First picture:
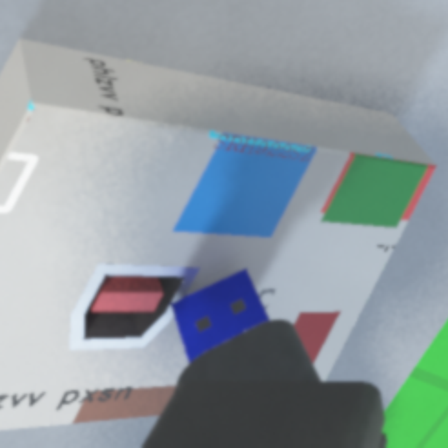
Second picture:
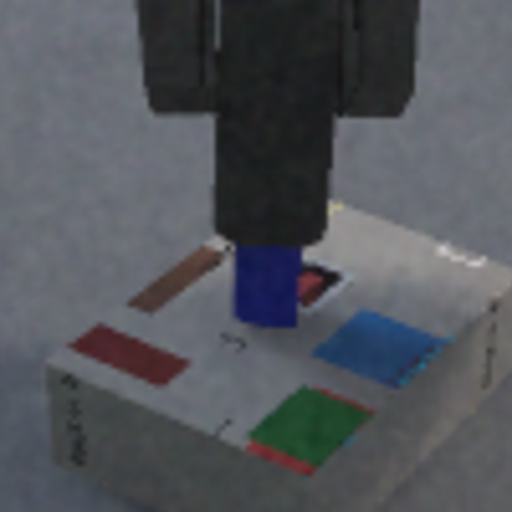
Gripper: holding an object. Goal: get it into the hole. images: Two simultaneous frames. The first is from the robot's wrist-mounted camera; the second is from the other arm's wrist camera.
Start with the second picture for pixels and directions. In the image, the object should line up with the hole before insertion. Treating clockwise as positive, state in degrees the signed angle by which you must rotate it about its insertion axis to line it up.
+35.8°
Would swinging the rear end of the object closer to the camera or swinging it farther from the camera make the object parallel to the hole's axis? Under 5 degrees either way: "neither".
neither
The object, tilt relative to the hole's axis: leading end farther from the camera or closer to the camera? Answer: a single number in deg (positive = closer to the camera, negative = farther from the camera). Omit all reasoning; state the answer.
0.4
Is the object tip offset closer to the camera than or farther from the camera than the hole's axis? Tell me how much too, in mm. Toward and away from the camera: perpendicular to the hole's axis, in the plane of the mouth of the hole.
closer, 8 mm
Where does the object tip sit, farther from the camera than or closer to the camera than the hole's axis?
closer
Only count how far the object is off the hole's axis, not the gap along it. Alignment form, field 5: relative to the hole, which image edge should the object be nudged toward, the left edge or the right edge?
Right edge
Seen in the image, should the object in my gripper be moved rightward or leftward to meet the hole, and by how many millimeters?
Rightward, 4 mm
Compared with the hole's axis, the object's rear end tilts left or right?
right
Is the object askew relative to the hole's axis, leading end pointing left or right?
left
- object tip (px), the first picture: (215, 308)
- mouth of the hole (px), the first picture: (129, 306)
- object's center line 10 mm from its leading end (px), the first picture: (238, 366)
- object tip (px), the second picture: (263, 308)
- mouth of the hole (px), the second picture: (300, 281)
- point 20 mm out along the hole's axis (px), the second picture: (301, 134)
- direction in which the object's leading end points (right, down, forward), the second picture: [-0.13, 0.75, 0.65]
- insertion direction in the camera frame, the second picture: [-0.08, 0.74, 0.66]
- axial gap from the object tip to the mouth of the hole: 1 mm
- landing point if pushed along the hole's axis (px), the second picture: (263, 317)
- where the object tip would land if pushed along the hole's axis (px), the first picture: (212, 301)
